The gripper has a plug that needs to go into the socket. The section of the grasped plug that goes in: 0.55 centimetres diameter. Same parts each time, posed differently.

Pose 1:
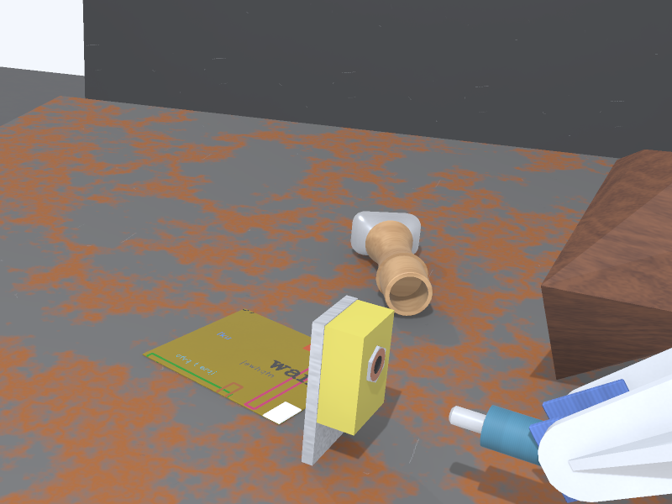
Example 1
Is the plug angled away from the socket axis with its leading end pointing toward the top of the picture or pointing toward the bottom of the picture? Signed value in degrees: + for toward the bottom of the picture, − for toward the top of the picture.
0

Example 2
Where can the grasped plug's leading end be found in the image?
(451, 414)

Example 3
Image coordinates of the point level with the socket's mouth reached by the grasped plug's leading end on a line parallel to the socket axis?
(362, 385)

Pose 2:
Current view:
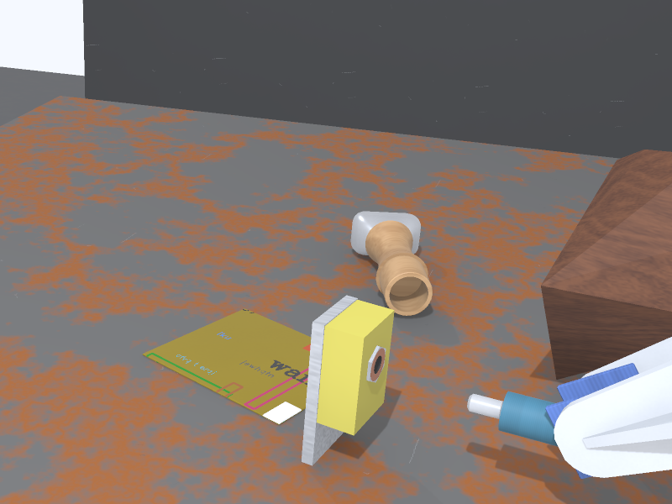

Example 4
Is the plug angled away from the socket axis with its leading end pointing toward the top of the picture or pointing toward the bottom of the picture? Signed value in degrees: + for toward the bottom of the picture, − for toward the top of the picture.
3

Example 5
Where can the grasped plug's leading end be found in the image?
(468, 401)

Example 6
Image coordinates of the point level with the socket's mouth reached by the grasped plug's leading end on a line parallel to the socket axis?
(383, 374)

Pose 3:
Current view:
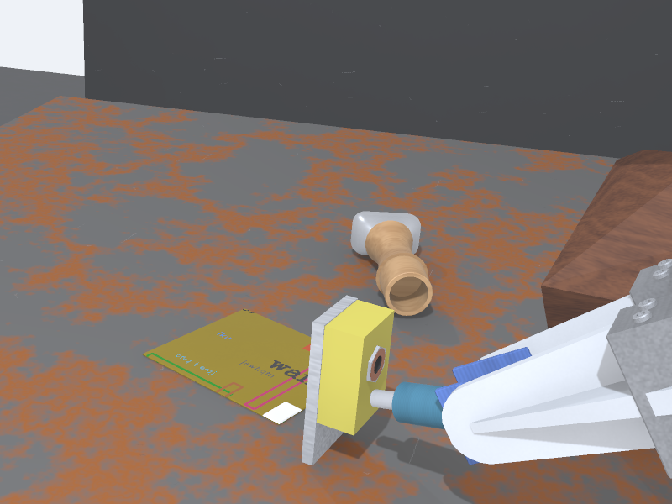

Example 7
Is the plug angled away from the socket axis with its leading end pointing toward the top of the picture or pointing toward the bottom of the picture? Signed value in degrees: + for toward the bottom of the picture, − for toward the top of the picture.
9

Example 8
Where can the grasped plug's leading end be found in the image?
(372, 397)

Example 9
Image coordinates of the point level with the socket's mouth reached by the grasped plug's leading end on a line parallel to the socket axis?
(367, 396)

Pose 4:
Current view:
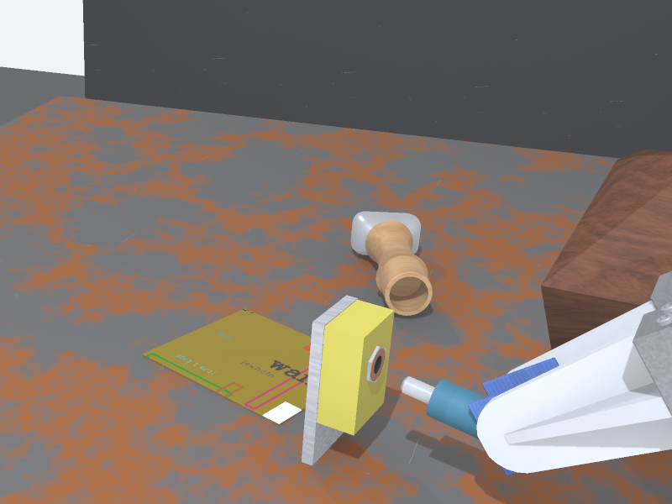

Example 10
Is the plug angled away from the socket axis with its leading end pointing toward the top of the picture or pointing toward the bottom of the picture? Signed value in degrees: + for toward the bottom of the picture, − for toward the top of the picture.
-6

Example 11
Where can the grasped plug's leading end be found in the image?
(403, 383)

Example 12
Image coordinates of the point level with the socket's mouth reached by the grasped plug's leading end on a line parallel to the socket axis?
(376, 374)

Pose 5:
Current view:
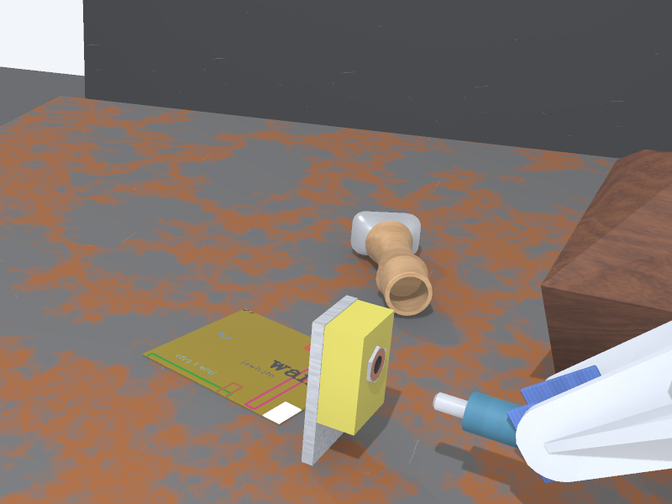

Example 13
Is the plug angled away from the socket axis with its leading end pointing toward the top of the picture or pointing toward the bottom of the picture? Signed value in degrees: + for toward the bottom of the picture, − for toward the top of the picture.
0

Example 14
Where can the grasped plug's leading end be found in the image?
(435, 400)

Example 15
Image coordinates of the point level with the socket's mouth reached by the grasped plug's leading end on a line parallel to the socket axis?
(375, 381)

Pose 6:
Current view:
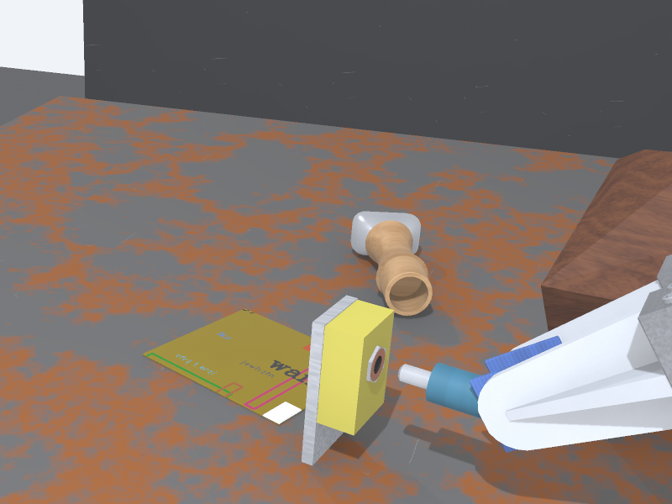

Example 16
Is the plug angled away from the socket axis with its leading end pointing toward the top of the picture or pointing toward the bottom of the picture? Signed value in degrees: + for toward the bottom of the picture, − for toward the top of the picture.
0

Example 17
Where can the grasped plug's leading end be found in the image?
(400, 371)

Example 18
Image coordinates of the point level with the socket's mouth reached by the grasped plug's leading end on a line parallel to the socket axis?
(377, 364)

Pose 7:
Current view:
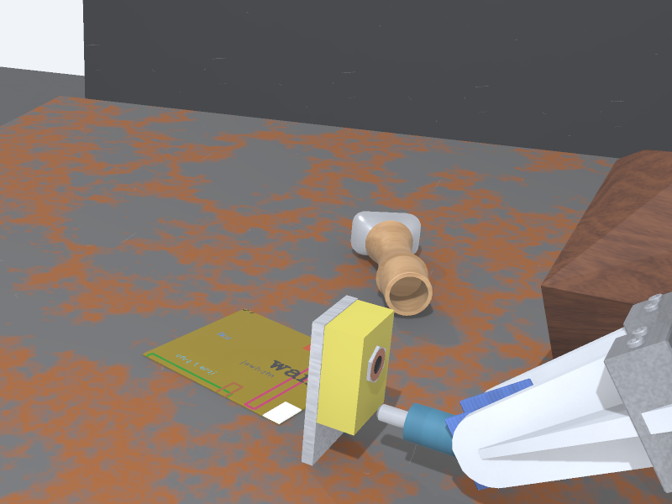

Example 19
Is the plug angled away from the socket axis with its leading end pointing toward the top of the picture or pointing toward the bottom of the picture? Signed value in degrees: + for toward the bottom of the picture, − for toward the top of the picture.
1

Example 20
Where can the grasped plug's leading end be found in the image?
(379, 411)

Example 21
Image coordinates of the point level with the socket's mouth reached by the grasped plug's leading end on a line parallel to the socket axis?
(376, 410)

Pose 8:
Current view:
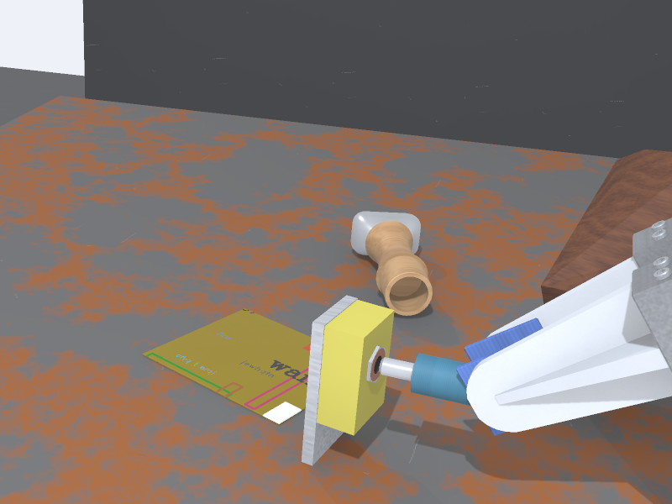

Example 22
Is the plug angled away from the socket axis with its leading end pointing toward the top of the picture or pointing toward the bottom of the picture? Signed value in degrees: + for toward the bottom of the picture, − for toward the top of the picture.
5

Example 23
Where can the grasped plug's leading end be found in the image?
(380, 365)

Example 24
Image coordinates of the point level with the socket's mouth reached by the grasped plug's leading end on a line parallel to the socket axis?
(375, 363)
